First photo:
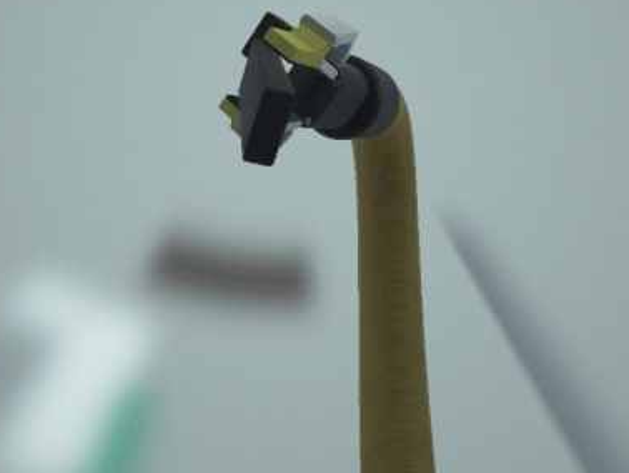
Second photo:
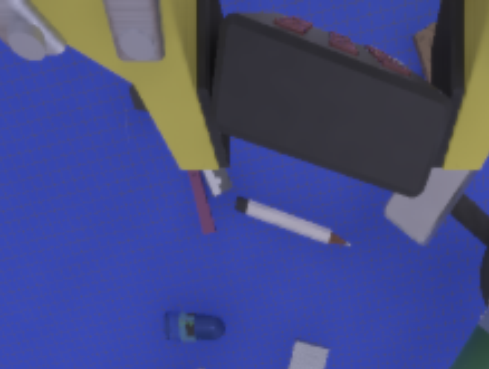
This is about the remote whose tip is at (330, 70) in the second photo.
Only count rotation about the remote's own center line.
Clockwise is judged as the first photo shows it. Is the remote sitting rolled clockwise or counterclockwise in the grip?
counterclockwise
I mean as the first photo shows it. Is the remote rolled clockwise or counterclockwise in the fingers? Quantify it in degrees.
counterclockwise, 16°
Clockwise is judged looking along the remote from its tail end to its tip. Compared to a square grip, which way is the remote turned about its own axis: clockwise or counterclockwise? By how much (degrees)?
clockwise, 16°
